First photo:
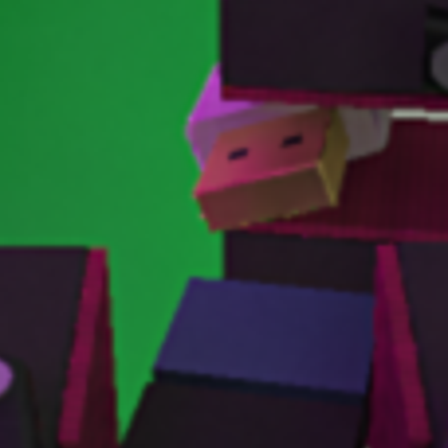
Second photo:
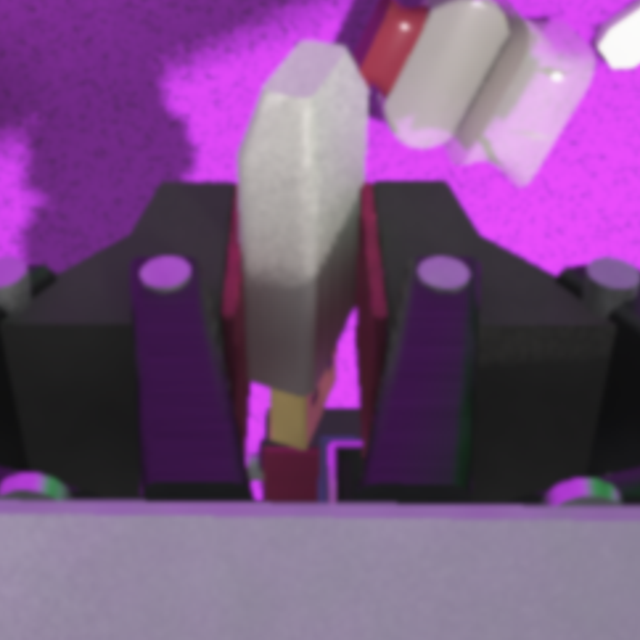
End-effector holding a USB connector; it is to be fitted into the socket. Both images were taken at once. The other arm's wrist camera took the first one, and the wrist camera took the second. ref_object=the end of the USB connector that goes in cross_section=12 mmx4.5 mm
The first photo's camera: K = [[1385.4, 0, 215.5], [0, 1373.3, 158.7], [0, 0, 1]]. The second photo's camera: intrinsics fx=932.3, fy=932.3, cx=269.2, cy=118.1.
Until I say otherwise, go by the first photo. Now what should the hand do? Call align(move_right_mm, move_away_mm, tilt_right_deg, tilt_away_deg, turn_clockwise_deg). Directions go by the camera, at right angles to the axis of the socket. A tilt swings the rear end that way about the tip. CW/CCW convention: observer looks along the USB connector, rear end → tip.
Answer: align(5.1, 5.0, 1, -1, -20)

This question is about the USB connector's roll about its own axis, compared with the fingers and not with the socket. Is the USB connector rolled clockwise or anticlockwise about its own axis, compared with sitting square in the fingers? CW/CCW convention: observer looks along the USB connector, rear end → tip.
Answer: clockwise

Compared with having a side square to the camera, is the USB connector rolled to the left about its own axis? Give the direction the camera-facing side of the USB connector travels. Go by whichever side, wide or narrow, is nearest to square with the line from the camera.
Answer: yes

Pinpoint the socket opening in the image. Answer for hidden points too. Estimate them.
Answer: [285, 325]

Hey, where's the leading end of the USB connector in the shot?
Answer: [263, 199]

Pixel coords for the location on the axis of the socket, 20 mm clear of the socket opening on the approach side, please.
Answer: [320, 205]

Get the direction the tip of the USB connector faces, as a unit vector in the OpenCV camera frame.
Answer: [-0.19, 0.47, -0.86]

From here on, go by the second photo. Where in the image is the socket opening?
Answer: [354, 487]

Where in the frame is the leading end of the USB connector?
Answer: [304, 408]

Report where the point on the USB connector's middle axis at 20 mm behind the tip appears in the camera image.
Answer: [305, 282]

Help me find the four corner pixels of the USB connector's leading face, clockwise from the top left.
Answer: [304, 369], [337, 379], [305, 451], [269, 440]

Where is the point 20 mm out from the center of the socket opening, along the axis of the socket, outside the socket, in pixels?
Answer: [359, 372]

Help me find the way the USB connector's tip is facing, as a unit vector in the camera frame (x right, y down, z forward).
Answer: [0.02, 0.86, 0.51]

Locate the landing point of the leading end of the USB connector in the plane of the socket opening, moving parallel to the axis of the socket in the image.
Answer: [305, 461]

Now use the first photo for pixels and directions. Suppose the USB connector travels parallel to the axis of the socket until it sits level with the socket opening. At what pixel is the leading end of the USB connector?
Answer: [241, 259]
